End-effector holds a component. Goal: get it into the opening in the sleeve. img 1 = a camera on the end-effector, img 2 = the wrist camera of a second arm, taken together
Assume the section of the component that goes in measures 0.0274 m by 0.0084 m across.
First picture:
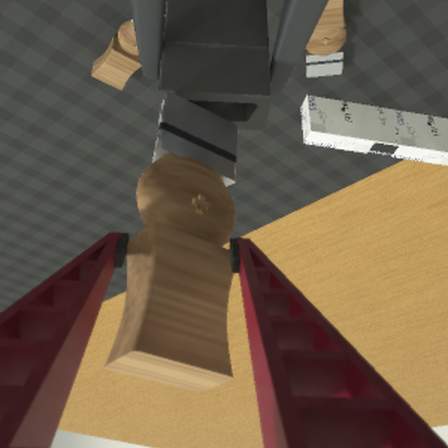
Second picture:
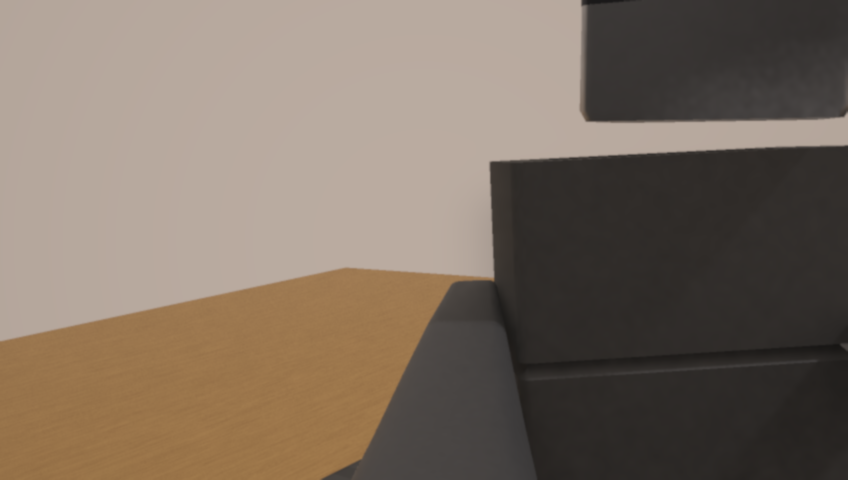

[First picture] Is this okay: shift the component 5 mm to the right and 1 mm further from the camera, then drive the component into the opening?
No. Tilt the component's rear end 3° to the right, pivoting on its tip. Roll it 30° anticlockwise, as seen from its rear end. Then make that move, and push it straight in.
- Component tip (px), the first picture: [197, 115]
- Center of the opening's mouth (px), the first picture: [213, 111]
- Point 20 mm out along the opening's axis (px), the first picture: [212, 159]
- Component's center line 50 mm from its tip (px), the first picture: [182, 251]
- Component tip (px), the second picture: [709, 120]
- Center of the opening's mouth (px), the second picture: [658, 153]
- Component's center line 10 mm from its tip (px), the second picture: [713, 27]
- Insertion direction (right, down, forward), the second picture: [0.05, 0.99, 0.11]
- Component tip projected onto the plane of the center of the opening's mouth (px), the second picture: [709, 151]
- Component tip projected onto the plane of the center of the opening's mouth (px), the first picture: [197, 107]
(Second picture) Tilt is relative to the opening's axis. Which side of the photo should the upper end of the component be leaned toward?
The left.
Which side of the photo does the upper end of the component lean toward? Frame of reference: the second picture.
The right.
